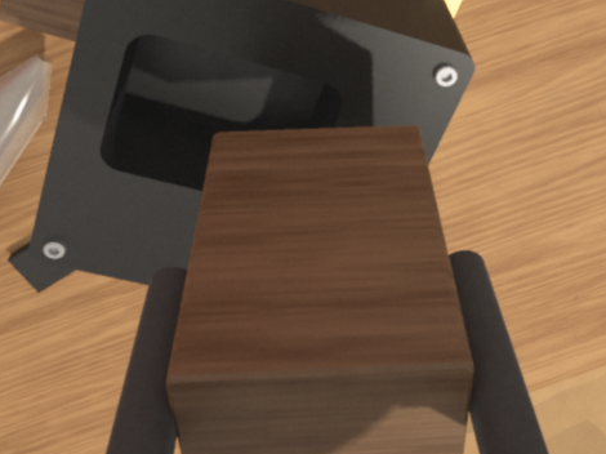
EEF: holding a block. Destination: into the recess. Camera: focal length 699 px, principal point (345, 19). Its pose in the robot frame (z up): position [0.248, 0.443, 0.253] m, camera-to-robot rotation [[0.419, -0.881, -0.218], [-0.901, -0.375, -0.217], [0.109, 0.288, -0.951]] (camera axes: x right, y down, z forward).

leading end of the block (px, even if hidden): (319, 183)
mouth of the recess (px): (220, 128)
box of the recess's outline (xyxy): [95, 28, 349, 214]
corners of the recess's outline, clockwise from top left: (130, 28), (349, 89), (297, 214), (95, 165)
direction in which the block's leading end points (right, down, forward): [-0.05, -0.48, 0.88]
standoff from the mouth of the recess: 16.2 mm
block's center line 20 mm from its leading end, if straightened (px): (322, 261)
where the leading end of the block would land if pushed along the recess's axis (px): (317, 134)
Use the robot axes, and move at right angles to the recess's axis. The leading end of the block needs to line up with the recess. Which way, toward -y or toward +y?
+y
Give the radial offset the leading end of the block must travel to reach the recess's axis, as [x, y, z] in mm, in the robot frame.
[-6.5, 19.0, -0.7]
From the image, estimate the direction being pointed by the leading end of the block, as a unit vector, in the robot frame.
[0.21, 0.03, -0.98]
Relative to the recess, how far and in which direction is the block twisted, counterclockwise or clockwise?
It's twisted 21° counterclockwise.
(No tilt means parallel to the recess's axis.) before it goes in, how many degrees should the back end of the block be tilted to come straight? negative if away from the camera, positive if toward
+4°
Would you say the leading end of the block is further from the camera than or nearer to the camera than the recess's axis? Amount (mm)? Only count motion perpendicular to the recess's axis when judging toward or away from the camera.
0.2 mm further
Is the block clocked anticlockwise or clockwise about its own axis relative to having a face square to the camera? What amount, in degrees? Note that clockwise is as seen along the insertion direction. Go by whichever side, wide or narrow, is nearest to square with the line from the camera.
1° anticlockwise
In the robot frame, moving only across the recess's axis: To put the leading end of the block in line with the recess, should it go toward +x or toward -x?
-x
